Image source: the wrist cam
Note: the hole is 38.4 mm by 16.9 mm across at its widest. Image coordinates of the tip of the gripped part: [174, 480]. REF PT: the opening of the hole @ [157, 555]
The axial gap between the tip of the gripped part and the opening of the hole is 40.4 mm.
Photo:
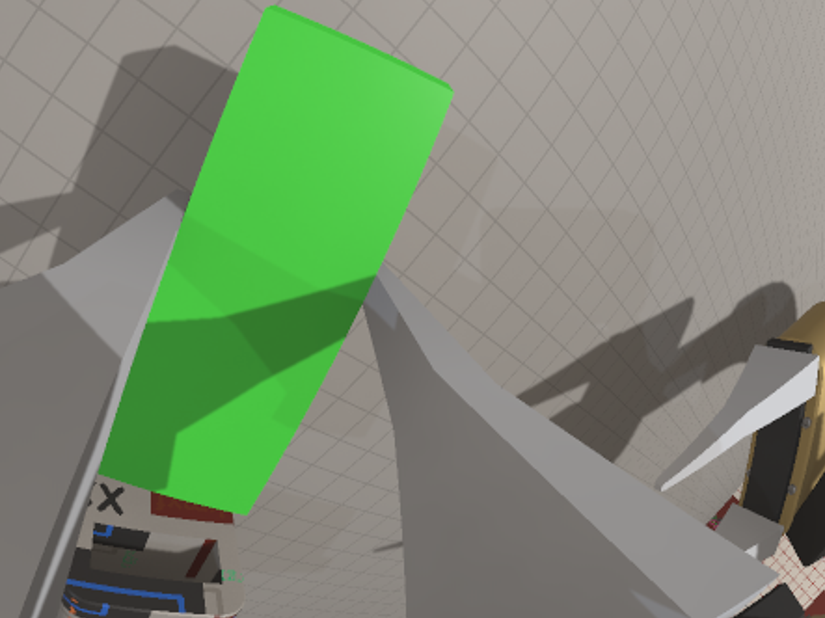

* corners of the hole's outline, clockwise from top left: [94, 522], [217, 539], [223, 584], [89, 568]
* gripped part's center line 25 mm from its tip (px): [207, 405]
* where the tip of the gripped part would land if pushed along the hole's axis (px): [143, 557]
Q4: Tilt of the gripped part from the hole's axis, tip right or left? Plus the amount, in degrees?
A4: 2° left
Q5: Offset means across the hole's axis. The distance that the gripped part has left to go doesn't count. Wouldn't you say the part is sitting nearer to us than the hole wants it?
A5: Yes
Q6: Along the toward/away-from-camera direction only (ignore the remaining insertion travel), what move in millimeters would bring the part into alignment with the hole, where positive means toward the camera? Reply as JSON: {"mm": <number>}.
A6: {"mm": -2.8}
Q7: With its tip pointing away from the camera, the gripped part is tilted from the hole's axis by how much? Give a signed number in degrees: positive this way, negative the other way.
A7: -5
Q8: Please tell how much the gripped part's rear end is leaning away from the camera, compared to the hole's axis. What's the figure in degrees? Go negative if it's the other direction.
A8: 5
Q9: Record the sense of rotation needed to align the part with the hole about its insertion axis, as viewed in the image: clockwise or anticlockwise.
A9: anticlockwise
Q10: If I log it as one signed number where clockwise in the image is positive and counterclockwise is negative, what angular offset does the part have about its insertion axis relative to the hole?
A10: 8°
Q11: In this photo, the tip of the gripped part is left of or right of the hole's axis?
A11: left
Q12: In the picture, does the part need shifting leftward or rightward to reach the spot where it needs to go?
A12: It needs shifting rightward.
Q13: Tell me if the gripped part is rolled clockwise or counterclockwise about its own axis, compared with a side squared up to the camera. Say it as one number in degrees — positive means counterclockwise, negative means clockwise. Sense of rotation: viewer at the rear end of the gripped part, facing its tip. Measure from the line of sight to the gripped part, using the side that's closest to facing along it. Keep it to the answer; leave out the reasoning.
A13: 11
